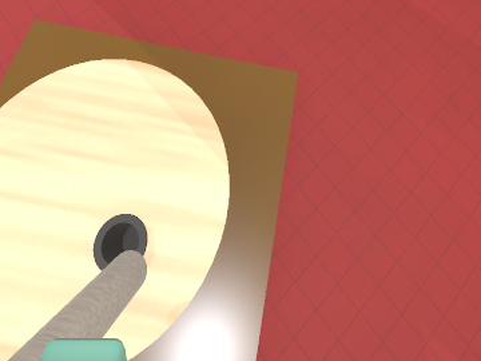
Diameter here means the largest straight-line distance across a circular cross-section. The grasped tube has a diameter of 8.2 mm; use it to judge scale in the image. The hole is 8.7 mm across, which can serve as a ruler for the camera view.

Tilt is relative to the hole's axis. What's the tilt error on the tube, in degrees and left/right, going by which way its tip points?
5° right
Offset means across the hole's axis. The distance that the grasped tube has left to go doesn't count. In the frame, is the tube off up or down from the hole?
down
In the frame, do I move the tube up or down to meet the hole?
up
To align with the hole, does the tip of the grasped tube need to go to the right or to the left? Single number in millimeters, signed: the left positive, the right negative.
4
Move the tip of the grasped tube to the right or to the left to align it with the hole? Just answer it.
left
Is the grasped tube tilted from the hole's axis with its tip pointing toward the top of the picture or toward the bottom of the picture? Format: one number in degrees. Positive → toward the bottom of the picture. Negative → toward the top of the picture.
-13
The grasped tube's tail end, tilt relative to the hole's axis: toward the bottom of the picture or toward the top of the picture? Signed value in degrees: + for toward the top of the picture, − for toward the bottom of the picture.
-13
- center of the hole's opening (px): (120, 243)
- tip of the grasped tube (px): (128, 271)
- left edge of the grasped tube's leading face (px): (110, 271)
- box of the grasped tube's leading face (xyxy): [110, 250, 147, 294]
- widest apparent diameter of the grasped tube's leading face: 44 px
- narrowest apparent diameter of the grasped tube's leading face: 36 px
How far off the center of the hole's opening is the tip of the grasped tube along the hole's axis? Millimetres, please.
Hard to tell from nearly end-on: probably 0 to 10 mm. A side view would help.
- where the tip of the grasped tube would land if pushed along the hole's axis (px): (134, 269)
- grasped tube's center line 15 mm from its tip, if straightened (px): (112, 280)
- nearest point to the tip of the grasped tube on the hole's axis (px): (114, 244)
